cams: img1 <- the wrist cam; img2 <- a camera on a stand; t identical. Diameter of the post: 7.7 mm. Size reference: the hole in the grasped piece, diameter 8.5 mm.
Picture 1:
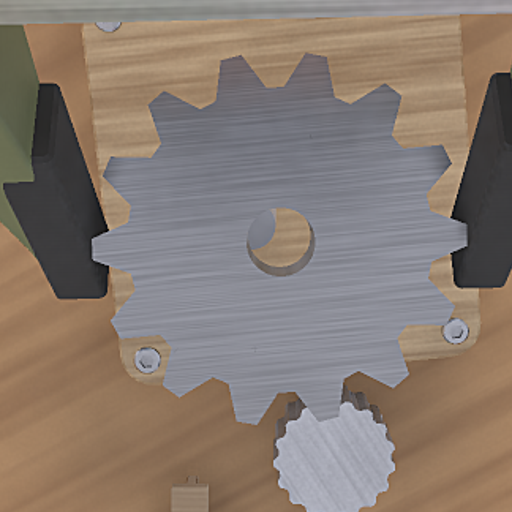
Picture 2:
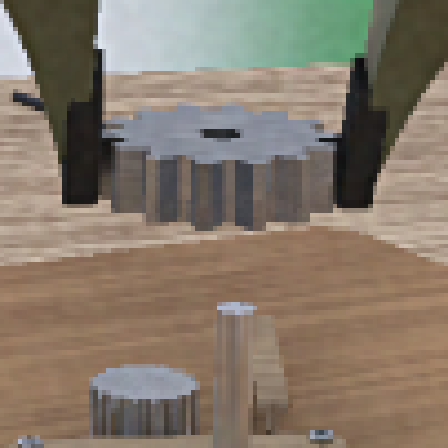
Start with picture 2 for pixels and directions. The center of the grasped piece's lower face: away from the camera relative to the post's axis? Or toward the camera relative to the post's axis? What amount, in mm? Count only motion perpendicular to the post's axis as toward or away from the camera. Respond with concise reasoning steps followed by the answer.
Leading end at (218, 196), post at (236, 308)
Gap along the axis ≈ 22.5 mm
Pushed straight on, it lands at (214, 308)
Its miss has a component of 1.3 px toward the camera
Scale that way ≈ 1.49 px/mm
Offset = 1.3 / 1.49 = 0.9 mm
Answer: Toward, 0.9 mm
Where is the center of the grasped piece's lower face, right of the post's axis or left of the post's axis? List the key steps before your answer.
Leading end at (218, 196), post at (236, 308)
Gap along the axis ≈ 22.5 mm
Pushed straight on, it lands at (214, 308)
Its miss has a component of 22.2 px left
Scale that way ≈ 5.12 px/mm
Offset = 22.2 / 5.12 = 4.3 mm
Answer: Left
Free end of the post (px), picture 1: (251, 225)
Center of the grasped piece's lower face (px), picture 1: (279, 235)
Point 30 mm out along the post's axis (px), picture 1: (245, 245)
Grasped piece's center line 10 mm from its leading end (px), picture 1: (280, 240)
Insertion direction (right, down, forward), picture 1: [-0.02, -0.13, 0.99]
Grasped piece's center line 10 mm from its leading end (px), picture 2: (220, 146)
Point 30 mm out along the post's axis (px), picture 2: (242, 158)
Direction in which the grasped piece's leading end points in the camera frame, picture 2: [-0.05, 0.95, 0.30]
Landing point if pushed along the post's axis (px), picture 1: (279, 222)
